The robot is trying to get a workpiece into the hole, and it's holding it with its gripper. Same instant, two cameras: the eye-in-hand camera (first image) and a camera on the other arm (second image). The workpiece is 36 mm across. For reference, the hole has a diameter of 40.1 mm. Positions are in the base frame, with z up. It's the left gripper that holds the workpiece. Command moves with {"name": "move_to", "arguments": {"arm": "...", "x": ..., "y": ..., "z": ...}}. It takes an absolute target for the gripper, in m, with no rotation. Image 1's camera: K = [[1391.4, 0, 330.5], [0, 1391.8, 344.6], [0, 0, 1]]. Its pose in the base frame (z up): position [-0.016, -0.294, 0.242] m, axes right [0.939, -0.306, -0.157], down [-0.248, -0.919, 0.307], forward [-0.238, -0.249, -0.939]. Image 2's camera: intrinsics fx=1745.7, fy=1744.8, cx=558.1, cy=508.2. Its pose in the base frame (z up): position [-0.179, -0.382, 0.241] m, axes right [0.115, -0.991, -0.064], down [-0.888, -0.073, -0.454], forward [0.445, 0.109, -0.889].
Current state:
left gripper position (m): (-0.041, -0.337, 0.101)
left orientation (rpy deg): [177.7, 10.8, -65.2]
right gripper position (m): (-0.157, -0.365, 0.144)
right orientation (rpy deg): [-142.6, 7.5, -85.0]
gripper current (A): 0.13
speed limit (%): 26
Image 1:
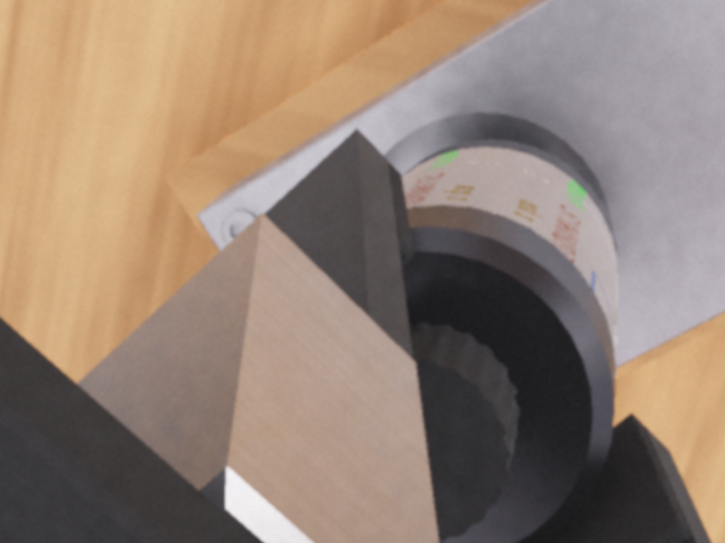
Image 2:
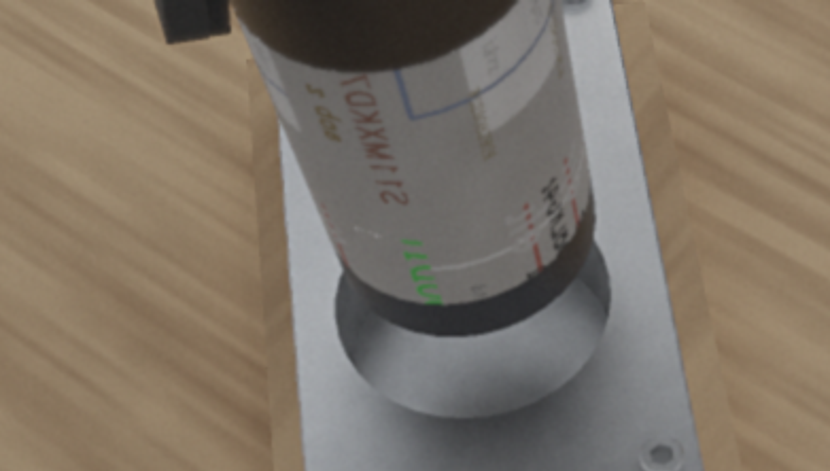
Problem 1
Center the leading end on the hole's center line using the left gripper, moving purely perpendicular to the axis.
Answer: {"name": "move_to", "arguments": {"arm": "left", "x": -0.043, "y": -0.337, "z": 0.101}}

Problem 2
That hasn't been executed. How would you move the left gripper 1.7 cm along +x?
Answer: {"name": "move_to", "arguments": {"arm": "left", "x": -0.024, "y": -0.337, "z": 0.101}}

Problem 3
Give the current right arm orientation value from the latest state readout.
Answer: [-142.6, 7.5, -85.0]
